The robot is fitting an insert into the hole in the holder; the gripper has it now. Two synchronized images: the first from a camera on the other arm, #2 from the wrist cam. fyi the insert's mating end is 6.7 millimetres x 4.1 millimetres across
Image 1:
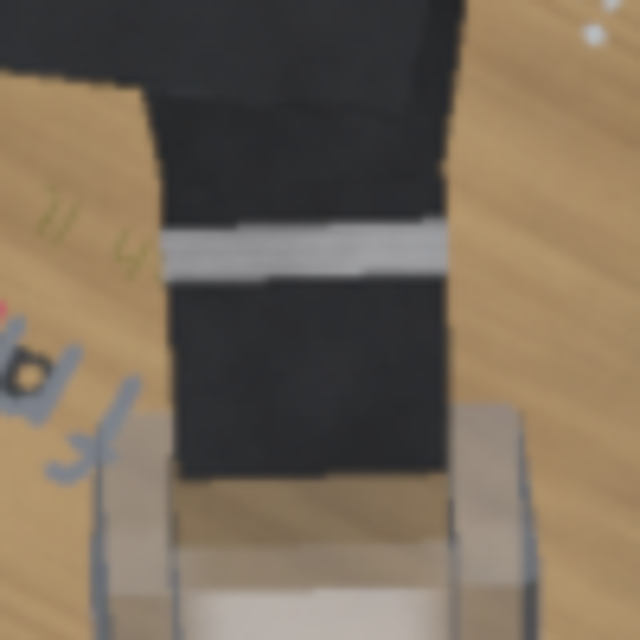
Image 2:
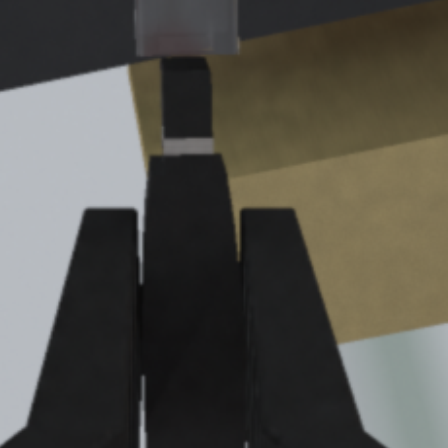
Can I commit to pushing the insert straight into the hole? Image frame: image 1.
Yes. It's lined up and straight, so push it straight in.
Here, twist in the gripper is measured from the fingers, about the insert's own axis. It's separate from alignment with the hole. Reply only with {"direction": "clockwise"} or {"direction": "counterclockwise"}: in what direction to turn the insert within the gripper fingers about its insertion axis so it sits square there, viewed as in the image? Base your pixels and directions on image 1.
{"direction": "counterclockwise"}
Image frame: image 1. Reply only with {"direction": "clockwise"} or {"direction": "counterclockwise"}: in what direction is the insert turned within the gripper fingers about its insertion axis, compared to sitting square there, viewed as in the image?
{"direction": "clockwise"}
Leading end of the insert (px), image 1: [312, 436]
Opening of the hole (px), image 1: [310, 495]
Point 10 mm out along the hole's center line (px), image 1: [297, 141]
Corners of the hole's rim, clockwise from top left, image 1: [171, 452], [447, 444], [456, 541], [169, 548]
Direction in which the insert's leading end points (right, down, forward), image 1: [0.07, 0.90, 0.43]
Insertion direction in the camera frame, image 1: [0.07, 0.90, 0.43]
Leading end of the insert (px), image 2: [184, 63]
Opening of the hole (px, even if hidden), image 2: [184, 43]
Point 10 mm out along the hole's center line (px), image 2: [186, 157]
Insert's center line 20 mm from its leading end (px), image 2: [189, 288]
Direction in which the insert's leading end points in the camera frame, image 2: [-0.03, -0.99, -0.11]
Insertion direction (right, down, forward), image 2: [-0.03, -0.99, -0.11]
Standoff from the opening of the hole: 1.7 mm
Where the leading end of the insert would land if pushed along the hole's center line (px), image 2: [184, 43]
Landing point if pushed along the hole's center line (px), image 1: [314, 495]
